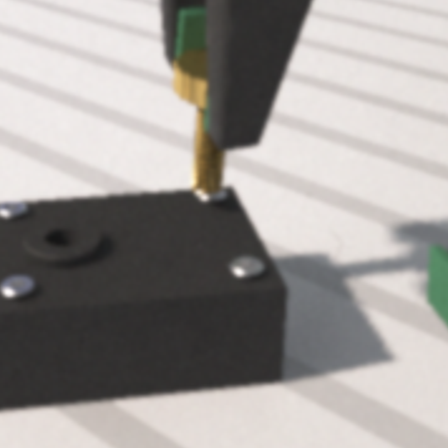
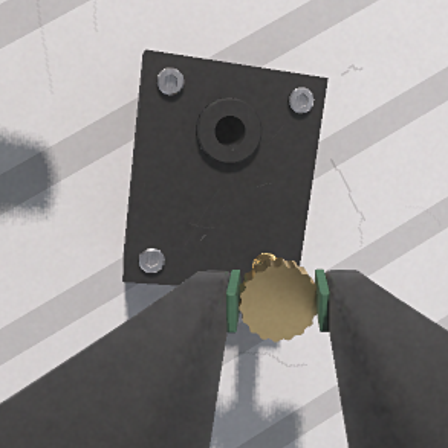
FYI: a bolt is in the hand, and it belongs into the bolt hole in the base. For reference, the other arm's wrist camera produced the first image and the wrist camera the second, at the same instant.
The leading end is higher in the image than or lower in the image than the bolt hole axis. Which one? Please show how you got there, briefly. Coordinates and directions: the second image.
Leading end at (265, 265), bolt hole at (230, 131)
Gap along the axis ≈ 2.0 mm
Pushed straight in, it lands at (263, 263)
Its miss has a component of 132.9 px down in the image
Scale that way ≈ 4.64 px/mm
Offset = 132.9 / 4.64 = 28.6 mm
Answer: Lower
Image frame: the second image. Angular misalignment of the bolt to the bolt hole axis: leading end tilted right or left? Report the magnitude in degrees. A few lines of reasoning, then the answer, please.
Leading end at (265, 265)
20 mm back along its center line: (276, 295)
If it were straight, that would be at (288, 294)
The difference has a component of 12.1 px left
At about 5.28 px/mm, that's 12.1 / 5.28 = 2.3 mm
Its back end leans asin(2.3 / 20) = 7° that way, so its leading end points right
Answer: Right, 7°
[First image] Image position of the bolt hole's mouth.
(63, 237)
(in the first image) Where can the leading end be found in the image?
(207, 187)
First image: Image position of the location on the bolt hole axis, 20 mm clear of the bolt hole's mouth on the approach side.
(58, 129)
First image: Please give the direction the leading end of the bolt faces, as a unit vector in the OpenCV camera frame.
[-0.03, 0.85, 0.53]
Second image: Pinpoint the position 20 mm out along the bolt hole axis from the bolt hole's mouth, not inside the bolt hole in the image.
(248, 139)
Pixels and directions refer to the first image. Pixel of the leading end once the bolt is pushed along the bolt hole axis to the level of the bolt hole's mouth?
(206, 197)
